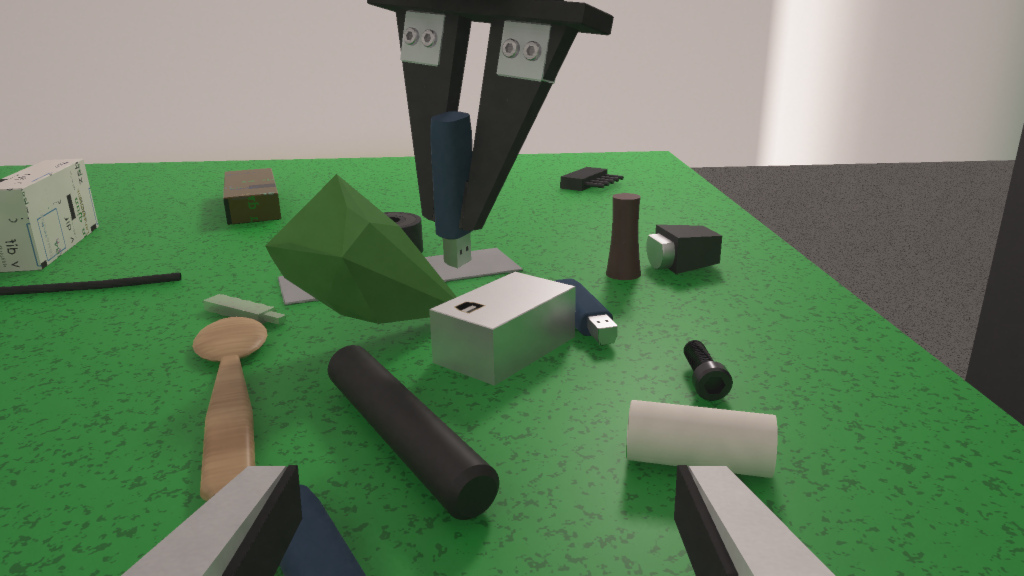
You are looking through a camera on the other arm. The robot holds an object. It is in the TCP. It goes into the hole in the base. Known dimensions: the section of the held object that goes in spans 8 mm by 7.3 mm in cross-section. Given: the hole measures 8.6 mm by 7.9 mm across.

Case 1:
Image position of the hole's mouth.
[468, 306]
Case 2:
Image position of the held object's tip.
[456, 262]
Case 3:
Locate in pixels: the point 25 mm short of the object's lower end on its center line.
[453, 197]
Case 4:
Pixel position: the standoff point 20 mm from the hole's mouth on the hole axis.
[466, 254]
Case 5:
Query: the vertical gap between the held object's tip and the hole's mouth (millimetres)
16.1 mm
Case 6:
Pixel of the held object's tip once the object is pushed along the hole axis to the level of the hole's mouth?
[458, 303]
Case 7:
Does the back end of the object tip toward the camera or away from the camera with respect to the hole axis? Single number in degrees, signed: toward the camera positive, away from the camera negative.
7
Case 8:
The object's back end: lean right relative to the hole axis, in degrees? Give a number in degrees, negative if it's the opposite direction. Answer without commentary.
0
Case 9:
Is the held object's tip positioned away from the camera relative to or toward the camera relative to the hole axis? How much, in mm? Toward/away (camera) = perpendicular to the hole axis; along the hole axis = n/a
away, 3.9 mm
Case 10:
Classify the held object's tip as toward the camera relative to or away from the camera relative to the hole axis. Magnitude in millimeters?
away, 3.9 mm
